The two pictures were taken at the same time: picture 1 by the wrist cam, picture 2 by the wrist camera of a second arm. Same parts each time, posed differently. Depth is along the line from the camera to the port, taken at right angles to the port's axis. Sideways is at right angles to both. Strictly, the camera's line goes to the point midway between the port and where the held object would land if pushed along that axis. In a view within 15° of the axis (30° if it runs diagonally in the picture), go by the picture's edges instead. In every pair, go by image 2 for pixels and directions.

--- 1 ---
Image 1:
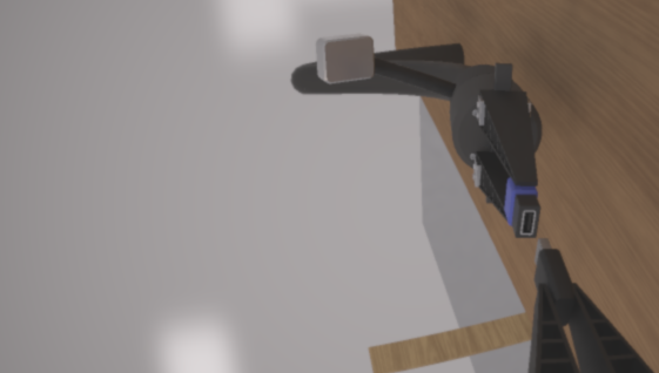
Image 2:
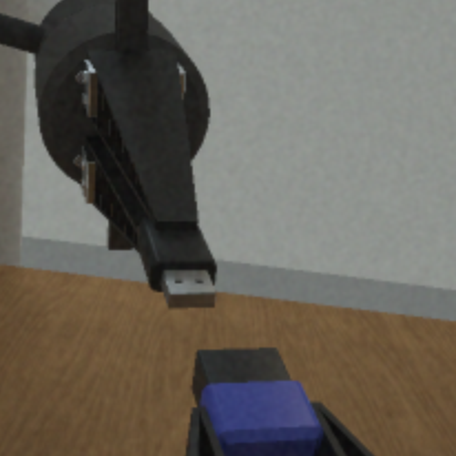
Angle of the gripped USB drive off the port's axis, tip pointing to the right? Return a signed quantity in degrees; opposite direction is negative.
0
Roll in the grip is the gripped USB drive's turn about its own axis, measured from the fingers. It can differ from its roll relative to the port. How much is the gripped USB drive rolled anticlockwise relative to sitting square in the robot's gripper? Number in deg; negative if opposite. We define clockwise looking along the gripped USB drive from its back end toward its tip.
0
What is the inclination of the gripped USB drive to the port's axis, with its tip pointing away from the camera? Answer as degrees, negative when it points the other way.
0
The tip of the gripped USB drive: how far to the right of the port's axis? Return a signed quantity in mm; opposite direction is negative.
-3.7
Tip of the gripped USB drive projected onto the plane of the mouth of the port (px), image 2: x=216, y=369

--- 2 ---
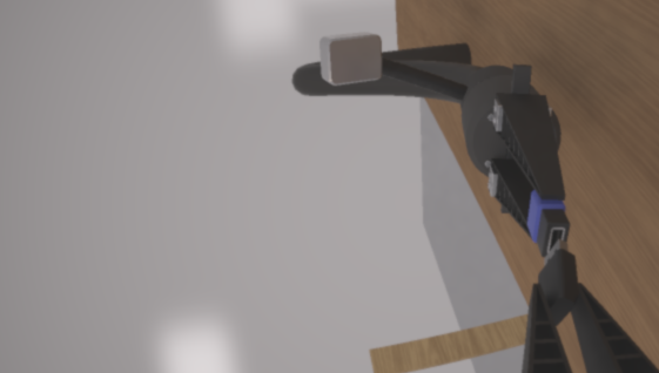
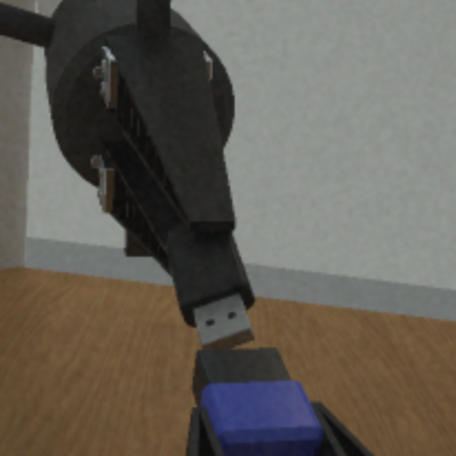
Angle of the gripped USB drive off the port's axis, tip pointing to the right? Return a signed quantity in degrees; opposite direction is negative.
-4
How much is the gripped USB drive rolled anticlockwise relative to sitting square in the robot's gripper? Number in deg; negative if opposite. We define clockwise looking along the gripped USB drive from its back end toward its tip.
-24
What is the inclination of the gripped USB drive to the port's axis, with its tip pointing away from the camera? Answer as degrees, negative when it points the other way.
11
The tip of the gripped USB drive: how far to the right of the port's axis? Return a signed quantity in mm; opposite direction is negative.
0.9
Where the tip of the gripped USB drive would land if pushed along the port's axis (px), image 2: x=235, y=362

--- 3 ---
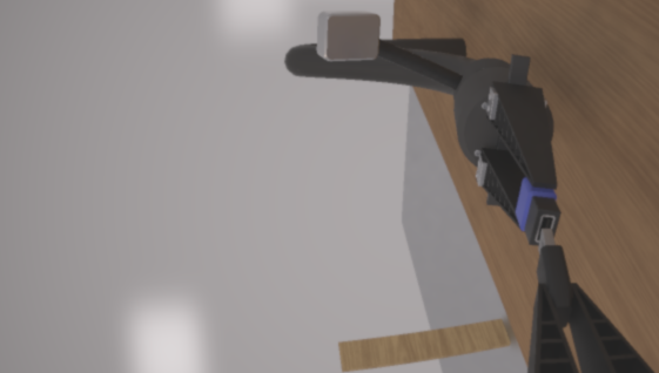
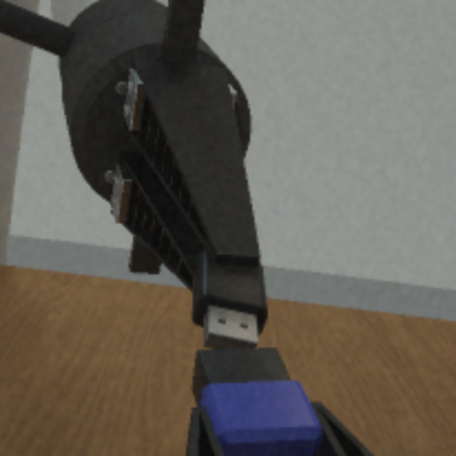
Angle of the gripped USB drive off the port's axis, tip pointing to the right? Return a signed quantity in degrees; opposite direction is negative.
-11
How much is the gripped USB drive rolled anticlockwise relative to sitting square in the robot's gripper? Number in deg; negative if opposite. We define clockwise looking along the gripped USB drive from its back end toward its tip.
3
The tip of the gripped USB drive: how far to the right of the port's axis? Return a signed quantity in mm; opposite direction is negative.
1.2
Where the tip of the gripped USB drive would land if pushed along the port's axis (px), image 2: x=237, y=363
